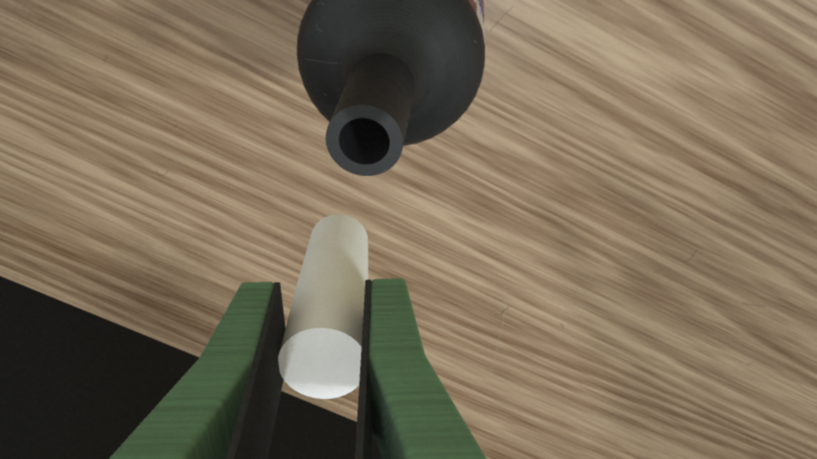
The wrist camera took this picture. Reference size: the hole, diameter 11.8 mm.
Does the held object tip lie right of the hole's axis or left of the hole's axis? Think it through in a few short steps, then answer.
Leading end at (339,239), hole at (364,141)
Gap along the axis ≈ 41.6 mm
Pushed straight in, it lands at (369,139)
Its miss has a component of 4.3 px right
Scale that way ≈ 4.39 px/mm
Offset = 4.3 / 4.39 = 1.0 mm
Answer: Right

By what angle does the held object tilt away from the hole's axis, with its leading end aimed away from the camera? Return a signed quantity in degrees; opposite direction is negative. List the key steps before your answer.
If it were straight, the held object would be seen about 35° from end-on
It's seen about 29° from end-on
Its tail end leans 35 - 29 = 6° towards the camera, so its leading end points away from the camera
Answer: 6

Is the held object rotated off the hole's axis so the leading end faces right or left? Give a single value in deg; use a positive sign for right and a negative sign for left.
-4
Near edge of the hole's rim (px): (371,119)
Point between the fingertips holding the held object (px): (326,317)
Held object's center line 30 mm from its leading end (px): (325,342)
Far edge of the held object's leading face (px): (332,263)
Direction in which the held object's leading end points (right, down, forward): [-0.01, -0.46, 0.89]
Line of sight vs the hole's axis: 27 deg
